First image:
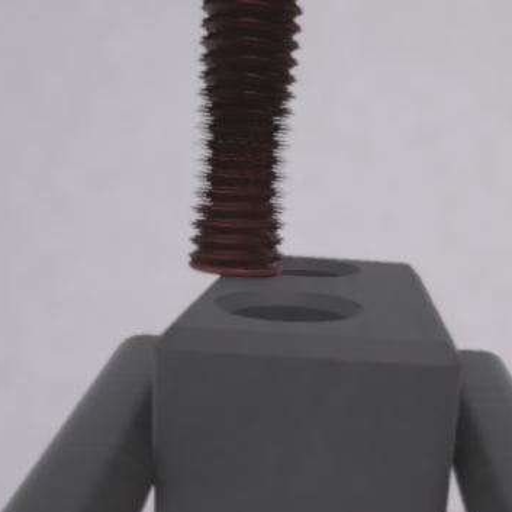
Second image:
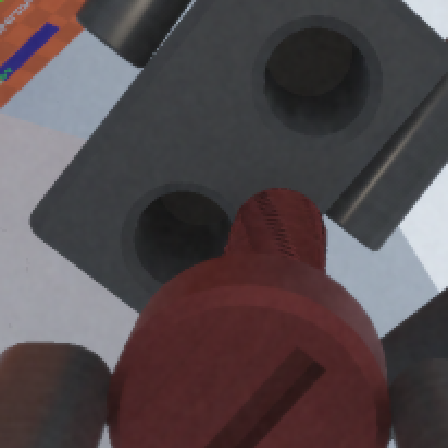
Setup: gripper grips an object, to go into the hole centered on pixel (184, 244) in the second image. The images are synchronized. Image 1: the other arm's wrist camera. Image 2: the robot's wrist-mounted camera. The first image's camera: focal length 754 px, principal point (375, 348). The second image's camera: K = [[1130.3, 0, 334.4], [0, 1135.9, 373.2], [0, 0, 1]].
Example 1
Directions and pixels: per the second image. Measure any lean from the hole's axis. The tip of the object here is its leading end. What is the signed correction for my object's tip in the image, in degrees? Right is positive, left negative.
-3°

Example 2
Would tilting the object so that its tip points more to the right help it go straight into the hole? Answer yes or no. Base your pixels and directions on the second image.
no

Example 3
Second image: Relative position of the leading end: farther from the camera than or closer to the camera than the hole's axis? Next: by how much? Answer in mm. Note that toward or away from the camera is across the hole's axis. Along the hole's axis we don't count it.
closer, 4.3 mm

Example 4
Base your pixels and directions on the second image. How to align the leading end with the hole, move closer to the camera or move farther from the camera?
farther
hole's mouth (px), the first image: (304, 266)
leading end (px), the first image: (235, 270)
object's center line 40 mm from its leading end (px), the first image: (252, 16)
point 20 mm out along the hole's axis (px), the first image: (309, 154)
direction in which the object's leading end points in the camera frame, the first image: [-0.11, 0.97, 0.22]
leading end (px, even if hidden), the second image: (279, 232)
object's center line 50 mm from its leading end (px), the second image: (262, 339)
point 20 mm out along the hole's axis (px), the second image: (174, 281)
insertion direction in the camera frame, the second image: [-0.05, -0.38, 0.92]
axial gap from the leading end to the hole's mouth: 0.5 mm
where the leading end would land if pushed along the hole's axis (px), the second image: (279, 231)
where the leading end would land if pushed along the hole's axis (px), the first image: (235, 273)

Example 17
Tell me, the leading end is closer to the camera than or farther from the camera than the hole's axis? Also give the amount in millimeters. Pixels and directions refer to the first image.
closer, 10.9 mm

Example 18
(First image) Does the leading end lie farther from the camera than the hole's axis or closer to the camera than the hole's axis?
closer

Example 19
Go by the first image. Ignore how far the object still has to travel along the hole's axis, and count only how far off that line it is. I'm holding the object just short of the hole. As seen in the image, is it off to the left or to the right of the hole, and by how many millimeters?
To the left, 12.0 mm

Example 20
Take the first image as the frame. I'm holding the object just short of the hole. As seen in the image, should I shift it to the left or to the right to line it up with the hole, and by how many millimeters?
To the right, 12.0 mm

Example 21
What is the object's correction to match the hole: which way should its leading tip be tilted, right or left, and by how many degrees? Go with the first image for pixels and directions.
Right, 2 degrees

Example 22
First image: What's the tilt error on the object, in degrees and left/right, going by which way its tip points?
2° left
